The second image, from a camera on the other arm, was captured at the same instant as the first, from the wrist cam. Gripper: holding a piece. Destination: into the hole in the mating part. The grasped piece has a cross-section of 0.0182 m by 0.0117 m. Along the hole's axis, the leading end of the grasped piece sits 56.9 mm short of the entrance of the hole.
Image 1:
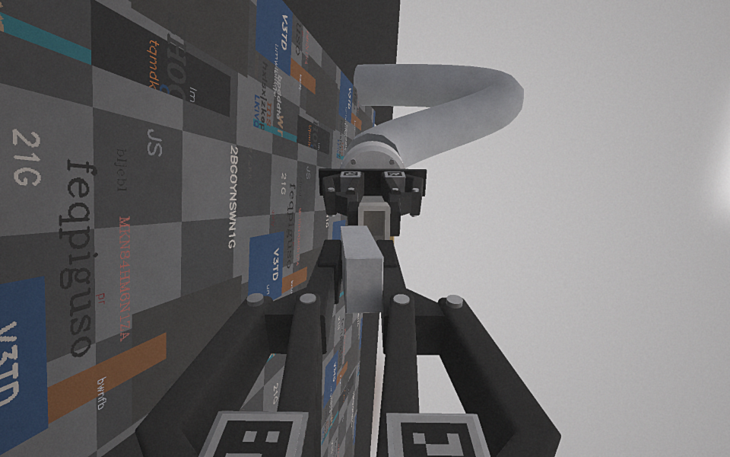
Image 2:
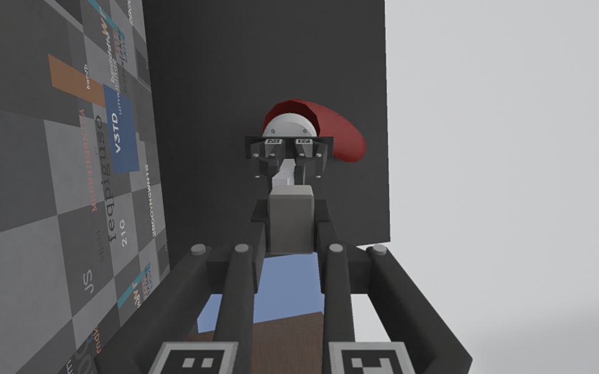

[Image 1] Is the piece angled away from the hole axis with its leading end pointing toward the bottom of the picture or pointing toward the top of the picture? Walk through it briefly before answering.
Leading end at (353, 245)
50 mm back along its center line: (363, 283)
If it were straight, that would be at (347, 278)
The difference has a component of 5.1 px toward the bottom of the picture
At about 3.06 px/mm, that's 5.1 / 3.06 = 1.7 mm
Its tail end leans asin(1.7 / 50) = 2° that way, so its leading end points toward the top of the picture
=> up
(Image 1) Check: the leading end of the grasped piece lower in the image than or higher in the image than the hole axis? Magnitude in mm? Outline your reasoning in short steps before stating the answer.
Leading end at (353, 245), hole at (374, 227)
Gap along the axis ≈ 56.9 mm
Pushed straight in, it lands at (357, 226)
Its miss has a component of 0.7 px toward the top of the picture
Scale that way ≈ 1.61 px/mm
Offset = 0.7 / 1.61 = 0.4 mm
=> 0.4 mm higher
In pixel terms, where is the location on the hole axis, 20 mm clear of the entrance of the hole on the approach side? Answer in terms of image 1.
(374, 232)
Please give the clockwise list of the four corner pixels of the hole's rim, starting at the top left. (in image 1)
(363, 210), (385, 211), (384, 242), (363, 242)
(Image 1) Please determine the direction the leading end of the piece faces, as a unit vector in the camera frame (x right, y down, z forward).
[-0.09, -0.19, 0.98]
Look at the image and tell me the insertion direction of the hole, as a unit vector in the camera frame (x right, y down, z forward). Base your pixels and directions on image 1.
[0.01, -0.16, 0.99]
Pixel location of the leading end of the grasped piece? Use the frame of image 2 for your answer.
(280, 190)
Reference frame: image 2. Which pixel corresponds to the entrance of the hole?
(292, 209)
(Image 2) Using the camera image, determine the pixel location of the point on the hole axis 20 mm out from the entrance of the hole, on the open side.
(293, 201)
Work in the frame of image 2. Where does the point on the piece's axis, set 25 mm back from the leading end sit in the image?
(285, 184)
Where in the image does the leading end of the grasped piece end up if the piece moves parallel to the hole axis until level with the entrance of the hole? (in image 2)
(273, 210)
